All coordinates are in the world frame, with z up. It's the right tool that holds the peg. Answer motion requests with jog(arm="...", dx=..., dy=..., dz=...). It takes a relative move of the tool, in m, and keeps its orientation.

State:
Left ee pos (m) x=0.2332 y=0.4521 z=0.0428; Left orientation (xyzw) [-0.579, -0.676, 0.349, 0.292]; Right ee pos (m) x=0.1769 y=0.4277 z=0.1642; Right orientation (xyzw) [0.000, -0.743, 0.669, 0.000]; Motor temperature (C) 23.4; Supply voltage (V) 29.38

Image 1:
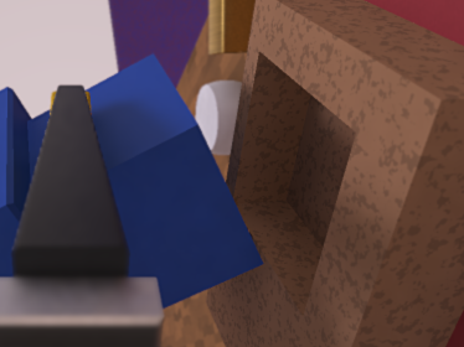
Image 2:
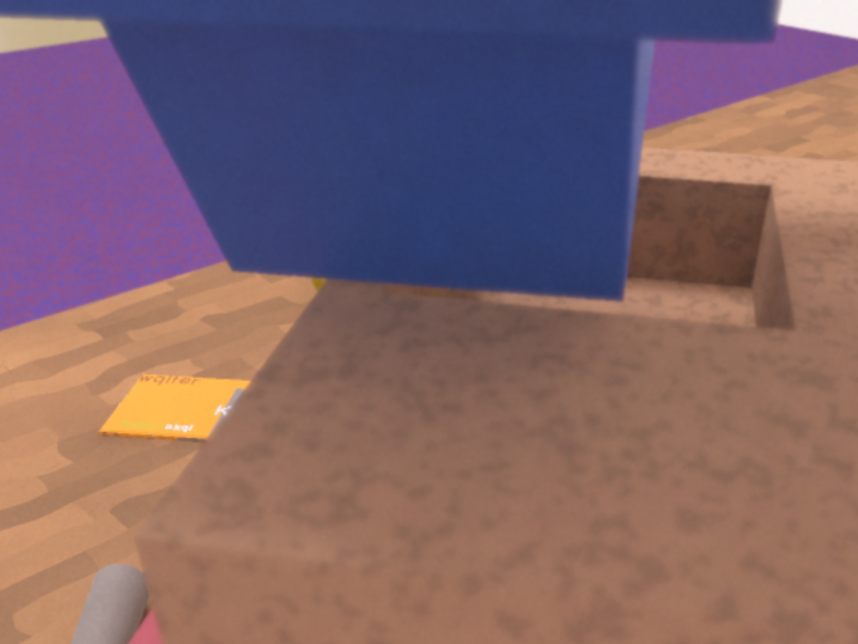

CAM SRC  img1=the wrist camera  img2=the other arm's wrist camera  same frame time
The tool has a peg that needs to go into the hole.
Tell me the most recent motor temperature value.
23.4 C

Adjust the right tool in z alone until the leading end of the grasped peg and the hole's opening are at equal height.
jog(arm="right", dx=0.0000, dy=0.0000, dz=-0.0104)

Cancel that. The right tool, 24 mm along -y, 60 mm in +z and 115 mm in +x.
jog(arm="right", dx=0.1150, dy=-0.0240, dz=0.0600)
